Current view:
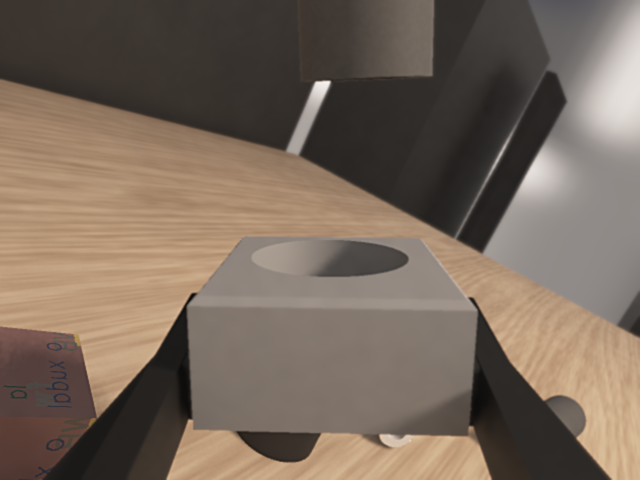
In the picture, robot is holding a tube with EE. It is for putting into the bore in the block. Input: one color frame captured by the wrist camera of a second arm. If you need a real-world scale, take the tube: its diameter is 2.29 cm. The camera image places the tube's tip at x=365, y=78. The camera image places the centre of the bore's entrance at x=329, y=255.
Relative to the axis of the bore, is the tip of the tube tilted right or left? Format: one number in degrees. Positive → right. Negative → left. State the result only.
2
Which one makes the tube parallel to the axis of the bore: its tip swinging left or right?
Left
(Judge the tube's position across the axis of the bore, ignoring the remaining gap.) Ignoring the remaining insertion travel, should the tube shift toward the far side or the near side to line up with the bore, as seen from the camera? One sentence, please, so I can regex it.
It should shift toward the near side.
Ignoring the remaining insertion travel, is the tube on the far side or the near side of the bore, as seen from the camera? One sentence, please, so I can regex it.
It is on the far side.
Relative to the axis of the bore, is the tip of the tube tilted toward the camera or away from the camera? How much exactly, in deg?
Away, 3°
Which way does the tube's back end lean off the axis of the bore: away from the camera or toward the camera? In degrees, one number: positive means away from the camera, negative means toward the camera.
-3
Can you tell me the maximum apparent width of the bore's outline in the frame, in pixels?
157 px
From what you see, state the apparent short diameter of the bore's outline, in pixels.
37 px
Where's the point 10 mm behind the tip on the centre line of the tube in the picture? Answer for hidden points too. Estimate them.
x=365, y=17
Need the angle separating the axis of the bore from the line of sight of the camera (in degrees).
76°
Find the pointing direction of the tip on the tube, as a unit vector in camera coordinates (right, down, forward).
[0.03, 0.96, 0.27]
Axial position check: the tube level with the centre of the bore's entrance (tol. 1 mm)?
No
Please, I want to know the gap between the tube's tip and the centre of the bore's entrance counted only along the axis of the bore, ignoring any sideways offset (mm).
30.7 mm
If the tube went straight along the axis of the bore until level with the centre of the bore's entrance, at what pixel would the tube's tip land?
x=361, y=248
